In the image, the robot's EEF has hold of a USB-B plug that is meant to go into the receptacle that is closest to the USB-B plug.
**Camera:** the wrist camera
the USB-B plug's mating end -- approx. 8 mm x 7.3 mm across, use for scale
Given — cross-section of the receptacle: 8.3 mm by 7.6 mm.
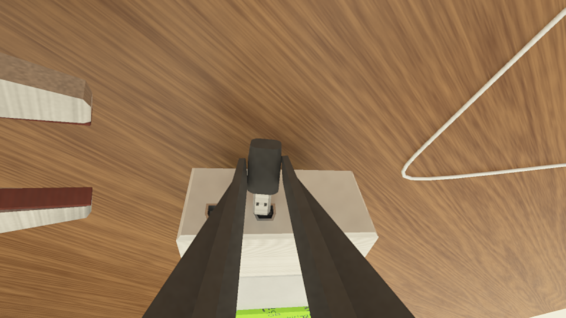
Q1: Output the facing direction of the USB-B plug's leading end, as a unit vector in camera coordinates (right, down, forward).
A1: [-0.09, 0.91, 0.41]
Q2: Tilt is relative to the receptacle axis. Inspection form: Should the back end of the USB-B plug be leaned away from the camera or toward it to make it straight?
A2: The back end should be leaned 18° toward the camera.
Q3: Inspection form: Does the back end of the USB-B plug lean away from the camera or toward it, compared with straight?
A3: The back end leans 18° away from the camera.
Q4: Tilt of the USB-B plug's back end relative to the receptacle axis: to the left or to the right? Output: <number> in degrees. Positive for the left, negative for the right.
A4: 2
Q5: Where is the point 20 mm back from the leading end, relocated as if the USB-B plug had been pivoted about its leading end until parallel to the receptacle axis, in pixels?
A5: [264, 180]
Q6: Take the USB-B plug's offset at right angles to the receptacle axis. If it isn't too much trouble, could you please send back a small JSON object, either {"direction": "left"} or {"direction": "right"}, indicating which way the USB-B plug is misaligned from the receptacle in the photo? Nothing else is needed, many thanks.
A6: {"direction": "left"}
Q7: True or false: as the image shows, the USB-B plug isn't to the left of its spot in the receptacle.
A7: False
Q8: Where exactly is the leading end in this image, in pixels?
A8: [261, 210]
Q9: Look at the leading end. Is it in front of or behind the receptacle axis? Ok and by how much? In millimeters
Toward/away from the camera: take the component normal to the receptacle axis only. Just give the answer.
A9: 0.2 mm in front
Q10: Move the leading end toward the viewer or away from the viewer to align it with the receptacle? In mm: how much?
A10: 0.2 mm away
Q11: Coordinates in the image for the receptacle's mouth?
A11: [264, 211]
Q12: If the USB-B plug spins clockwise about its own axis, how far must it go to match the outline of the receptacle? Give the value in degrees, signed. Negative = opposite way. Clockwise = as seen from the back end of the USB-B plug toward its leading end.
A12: -7
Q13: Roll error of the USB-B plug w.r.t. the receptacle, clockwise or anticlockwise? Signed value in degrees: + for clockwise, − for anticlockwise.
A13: 7
